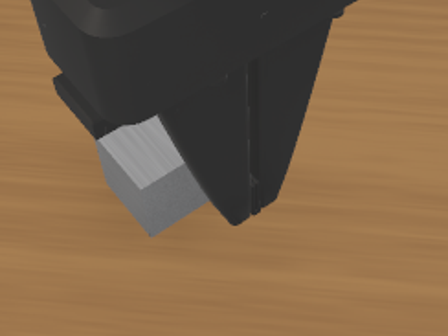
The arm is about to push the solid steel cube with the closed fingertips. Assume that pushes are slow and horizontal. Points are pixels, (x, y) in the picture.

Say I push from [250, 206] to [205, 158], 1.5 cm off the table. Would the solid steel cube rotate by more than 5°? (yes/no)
yes
